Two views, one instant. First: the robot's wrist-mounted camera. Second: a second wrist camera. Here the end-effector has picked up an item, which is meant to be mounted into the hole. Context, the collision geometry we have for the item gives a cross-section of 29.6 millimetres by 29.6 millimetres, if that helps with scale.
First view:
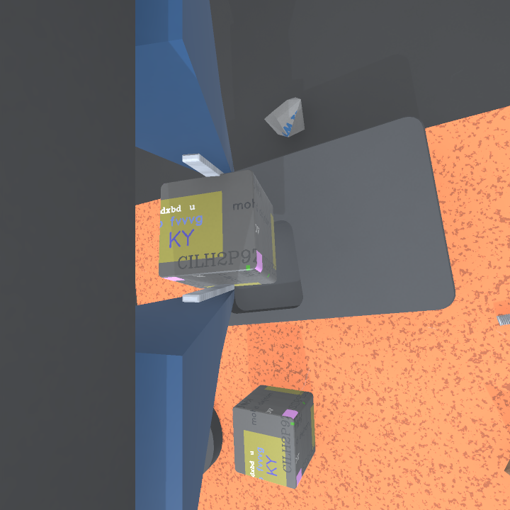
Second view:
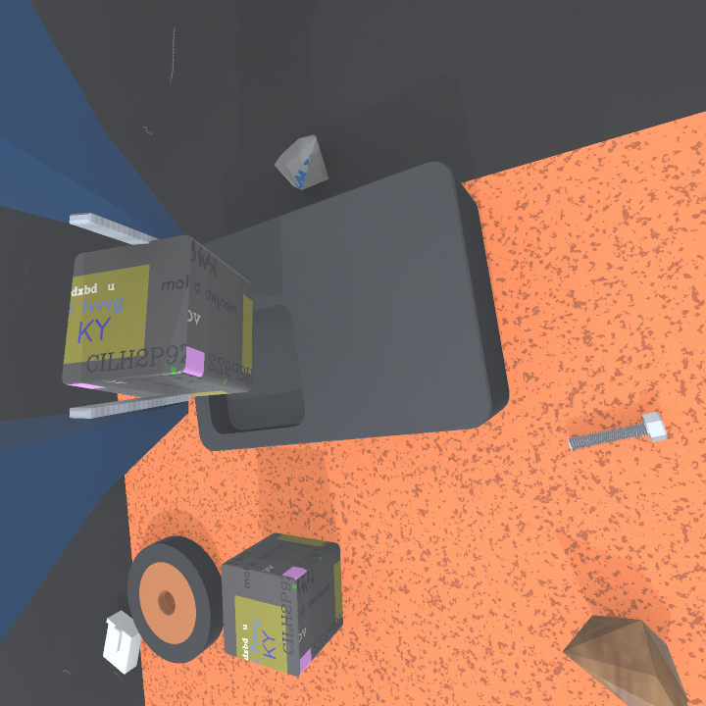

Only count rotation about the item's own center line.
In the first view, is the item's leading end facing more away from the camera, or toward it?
Away

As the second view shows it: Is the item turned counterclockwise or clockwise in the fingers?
Counterclockwise

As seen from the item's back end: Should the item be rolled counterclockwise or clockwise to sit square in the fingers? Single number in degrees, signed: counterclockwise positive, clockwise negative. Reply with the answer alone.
-5.6

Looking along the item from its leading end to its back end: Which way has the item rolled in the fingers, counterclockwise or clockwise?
Clockwise
